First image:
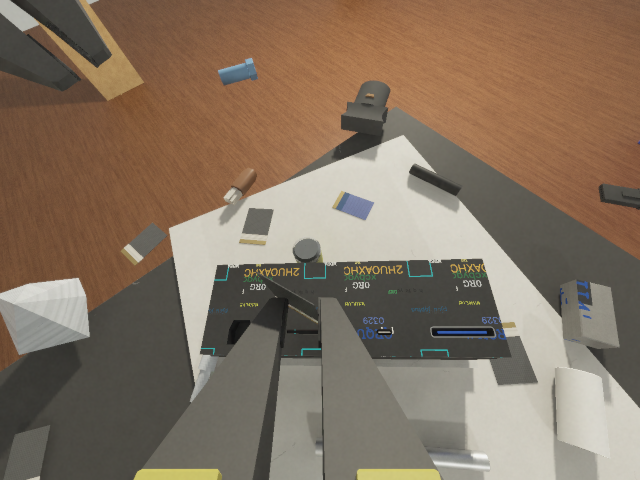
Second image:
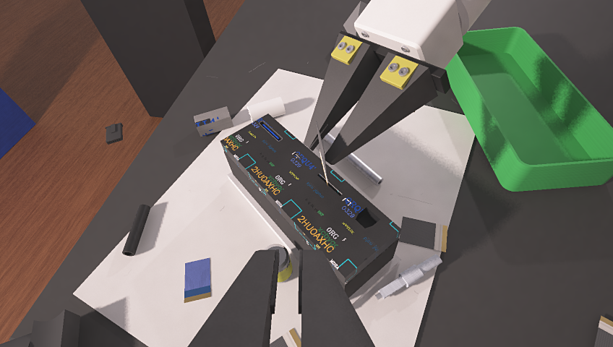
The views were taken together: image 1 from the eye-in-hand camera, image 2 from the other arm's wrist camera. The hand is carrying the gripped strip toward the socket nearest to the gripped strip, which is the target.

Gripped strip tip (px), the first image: [301, 313]
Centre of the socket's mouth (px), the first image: [310, 331]
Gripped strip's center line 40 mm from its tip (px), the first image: [283, 287]
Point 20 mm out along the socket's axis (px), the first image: [305, 327]
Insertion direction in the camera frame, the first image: [0.10, 0.44, 0.89]
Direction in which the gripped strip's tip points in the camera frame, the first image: [0.11, 0.50, 0.86]
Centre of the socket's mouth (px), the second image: [329, 184]
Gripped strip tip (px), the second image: [324, 171]
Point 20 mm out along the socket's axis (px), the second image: [328, 169]
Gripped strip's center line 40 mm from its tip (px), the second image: [320, 135]
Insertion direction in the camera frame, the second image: [0.07, 0.61, 0.79]
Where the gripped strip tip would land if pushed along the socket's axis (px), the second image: [325, 190]
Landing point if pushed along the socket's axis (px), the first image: [307, 320]

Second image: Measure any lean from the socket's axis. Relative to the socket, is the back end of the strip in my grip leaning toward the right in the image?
No

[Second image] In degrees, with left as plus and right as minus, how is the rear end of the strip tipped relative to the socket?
+2.3°

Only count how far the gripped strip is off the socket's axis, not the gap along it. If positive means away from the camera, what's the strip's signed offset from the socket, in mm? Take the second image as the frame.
-5.5 mm

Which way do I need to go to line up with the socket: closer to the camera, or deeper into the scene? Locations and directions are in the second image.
Deeper into the scene.

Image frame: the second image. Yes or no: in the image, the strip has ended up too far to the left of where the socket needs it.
Yes

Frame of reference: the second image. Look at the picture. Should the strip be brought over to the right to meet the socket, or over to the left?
right

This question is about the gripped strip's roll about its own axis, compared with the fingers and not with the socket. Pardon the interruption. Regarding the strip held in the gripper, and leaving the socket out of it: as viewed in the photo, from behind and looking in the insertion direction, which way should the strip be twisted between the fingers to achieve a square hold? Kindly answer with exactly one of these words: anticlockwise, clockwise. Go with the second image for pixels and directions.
anticlockwise

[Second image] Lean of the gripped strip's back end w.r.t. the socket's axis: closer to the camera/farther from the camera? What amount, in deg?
Closer, 2.8°

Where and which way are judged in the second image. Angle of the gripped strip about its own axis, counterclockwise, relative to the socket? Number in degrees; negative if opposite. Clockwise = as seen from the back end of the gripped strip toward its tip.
-29.8

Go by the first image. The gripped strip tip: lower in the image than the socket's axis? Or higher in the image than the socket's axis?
Higher

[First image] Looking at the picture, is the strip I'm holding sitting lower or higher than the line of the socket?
higher
